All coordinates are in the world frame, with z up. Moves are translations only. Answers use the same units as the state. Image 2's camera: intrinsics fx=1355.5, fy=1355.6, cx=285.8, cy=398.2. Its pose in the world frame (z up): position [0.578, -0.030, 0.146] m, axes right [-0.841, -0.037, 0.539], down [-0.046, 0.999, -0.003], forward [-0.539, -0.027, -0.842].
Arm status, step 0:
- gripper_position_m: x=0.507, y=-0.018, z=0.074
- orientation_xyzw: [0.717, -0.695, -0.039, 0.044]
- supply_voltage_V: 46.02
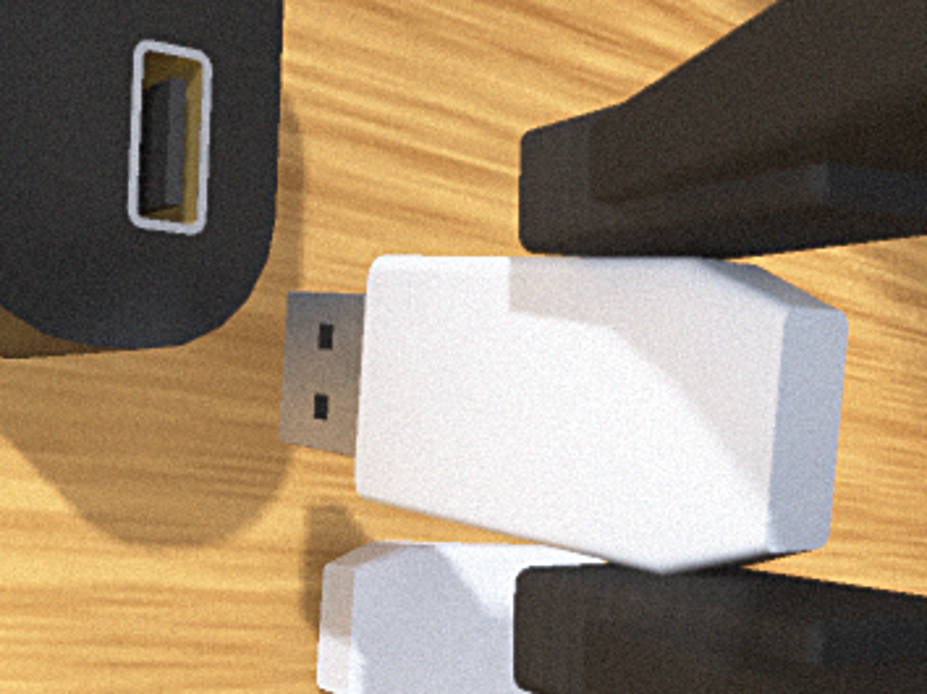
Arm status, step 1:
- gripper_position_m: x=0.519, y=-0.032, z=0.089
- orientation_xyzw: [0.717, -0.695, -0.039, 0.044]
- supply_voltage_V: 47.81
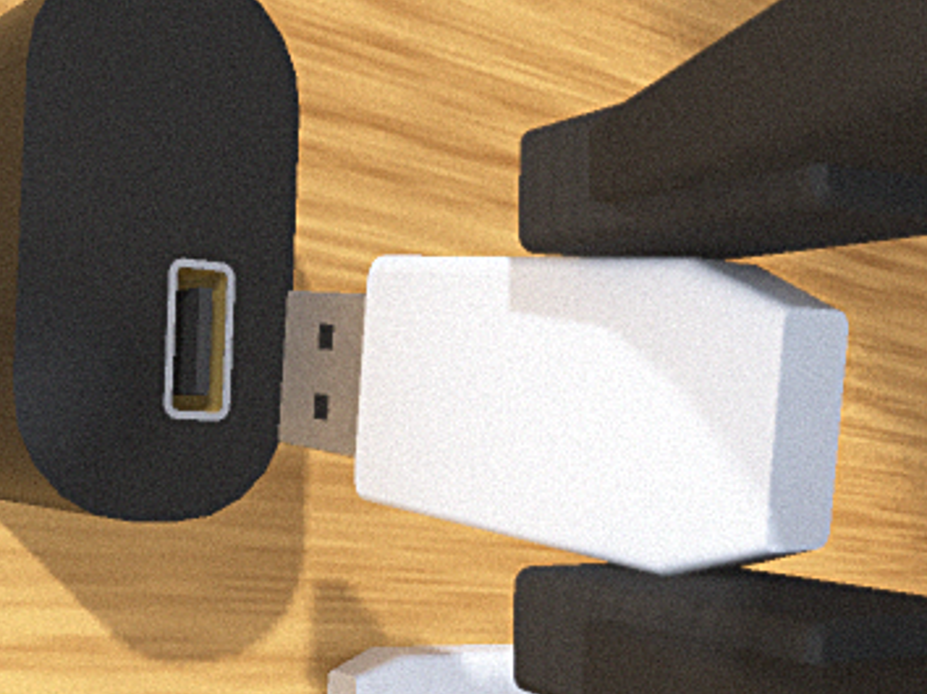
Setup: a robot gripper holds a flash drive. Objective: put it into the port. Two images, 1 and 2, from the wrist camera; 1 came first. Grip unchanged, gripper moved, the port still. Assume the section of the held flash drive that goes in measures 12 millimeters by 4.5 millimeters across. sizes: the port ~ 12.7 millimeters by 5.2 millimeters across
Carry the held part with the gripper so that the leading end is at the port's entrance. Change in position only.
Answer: x=0.001, y=-0.003, z=-0.015
